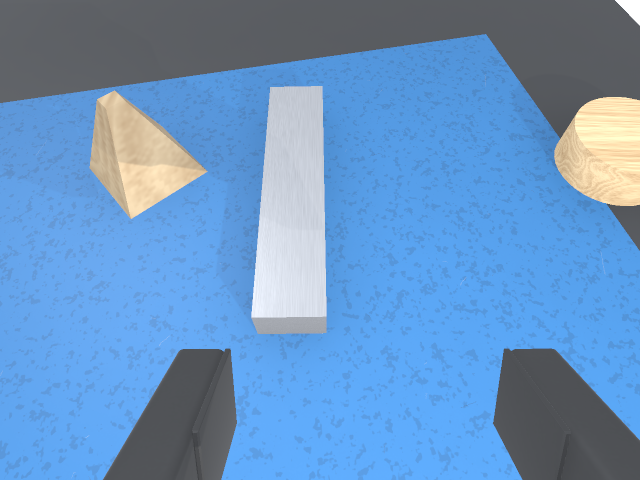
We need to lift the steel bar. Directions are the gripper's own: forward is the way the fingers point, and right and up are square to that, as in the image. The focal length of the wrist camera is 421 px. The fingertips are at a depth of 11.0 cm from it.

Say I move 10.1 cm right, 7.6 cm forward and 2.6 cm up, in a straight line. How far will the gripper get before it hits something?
All the way

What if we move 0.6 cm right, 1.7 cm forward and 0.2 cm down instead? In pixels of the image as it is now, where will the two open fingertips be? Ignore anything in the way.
[267, 357] and [496, 357]

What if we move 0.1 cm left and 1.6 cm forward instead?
[242, 351] and [473, 351]

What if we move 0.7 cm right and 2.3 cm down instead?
[263, 454] and [511, 455]

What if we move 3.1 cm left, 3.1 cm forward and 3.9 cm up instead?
[144, 212] and [371, 211]

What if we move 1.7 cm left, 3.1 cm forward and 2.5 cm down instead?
[208, 391] and [405, 391]

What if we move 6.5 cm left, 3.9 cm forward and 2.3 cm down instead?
[84, 372] and [270, 372]
